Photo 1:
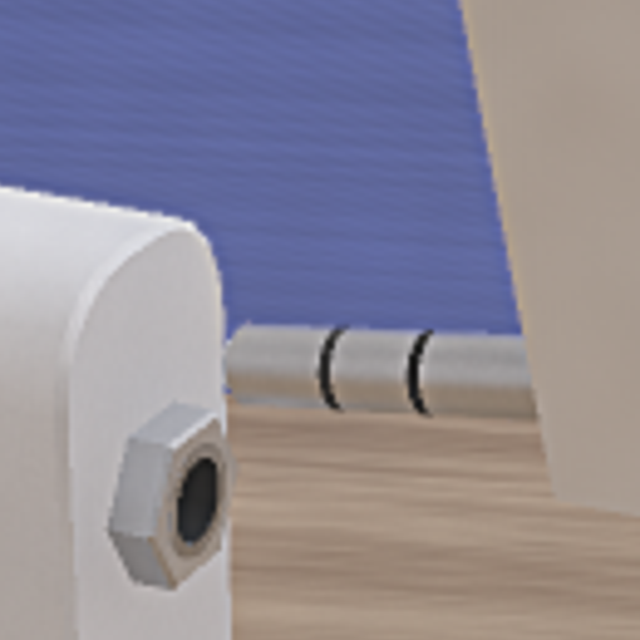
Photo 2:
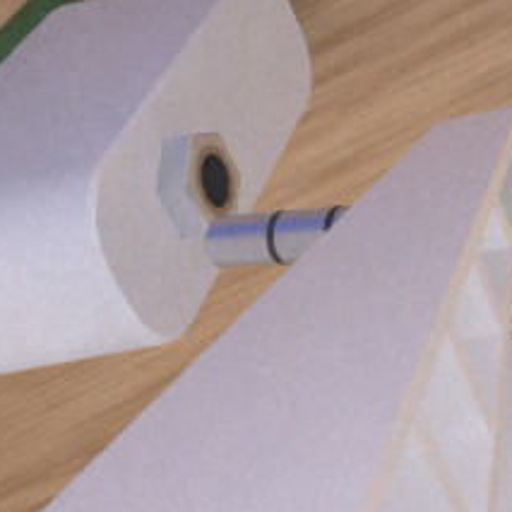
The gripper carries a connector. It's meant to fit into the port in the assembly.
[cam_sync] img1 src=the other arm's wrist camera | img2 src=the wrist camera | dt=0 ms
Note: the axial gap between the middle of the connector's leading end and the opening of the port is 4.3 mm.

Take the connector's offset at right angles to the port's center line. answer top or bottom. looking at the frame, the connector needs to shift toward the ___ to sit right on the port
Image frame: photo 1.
bottom

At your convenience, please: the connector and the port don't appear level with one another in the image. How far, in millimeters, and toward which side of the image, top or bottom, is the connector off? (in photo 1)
Toward the top, 11.1 mm

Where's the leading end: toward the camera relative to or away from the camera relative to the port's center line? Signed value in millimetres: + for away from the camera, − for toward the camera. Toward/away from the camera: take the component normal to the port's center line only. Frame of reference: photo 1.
-7.0

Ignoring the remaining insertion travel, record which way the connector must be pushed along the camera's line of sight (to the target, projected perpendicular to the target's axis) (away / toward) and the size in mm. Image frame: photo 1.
Away, 7.0 mm

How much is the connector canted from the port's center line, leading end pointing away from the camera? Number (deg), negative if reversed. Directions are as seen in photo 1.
5

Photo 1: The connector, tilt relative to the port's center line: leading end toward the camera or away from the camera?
away
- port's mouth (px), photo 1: (197, 501)
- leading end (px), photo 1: (236, 364)
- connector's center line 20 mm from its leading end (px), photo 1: (468, 375)
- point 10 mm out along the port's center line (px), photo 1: (310, 524)
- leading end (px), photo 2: (215, 242)
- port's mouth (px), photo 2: (215, 180)
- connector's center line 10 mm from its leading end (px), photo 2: (289, 236)
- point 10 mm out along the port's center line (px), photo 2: (287, 166)
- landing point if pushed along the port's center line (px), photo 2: (181, 249)
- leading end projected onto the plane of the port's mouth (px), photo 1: (187, 354)
